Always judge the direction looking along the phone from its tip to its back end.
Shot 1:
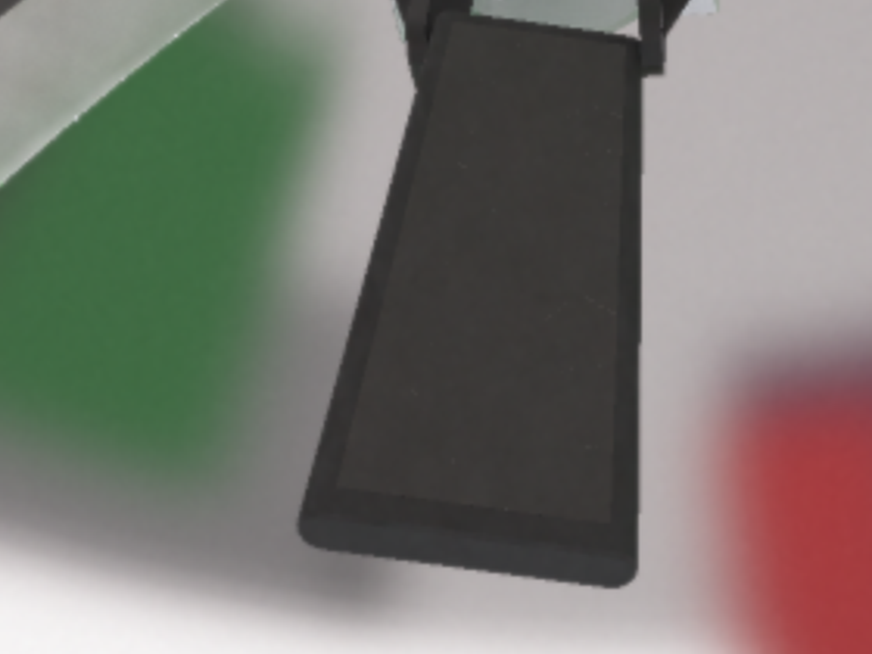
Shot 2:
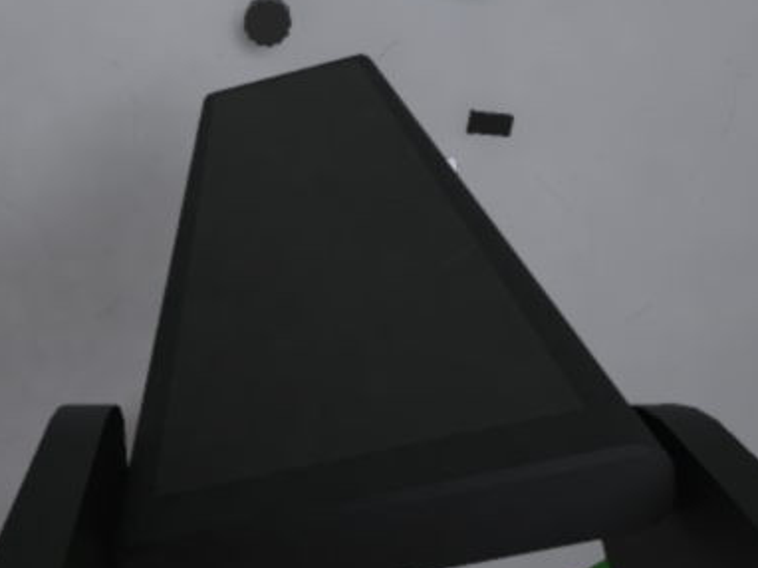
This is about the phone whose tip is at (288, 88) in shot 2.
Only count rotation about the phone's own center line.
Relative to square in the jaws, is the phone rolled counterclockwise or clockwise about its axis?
Clockwise

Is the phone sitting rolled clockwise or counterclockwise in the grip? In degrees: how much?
Clockwise, 15°
